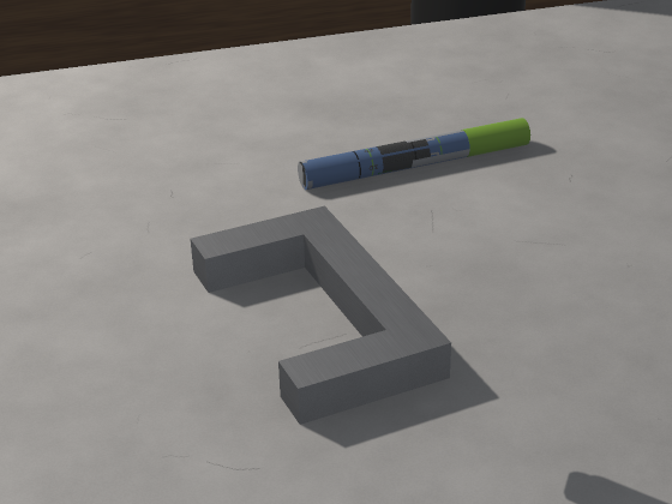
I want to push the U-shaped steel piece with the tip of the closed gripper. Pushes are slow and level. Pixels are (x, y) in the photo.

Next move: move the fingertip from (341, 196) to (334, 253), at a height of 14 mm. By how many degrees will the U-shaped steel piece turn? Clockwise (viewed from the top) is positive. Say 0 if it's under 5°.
-12
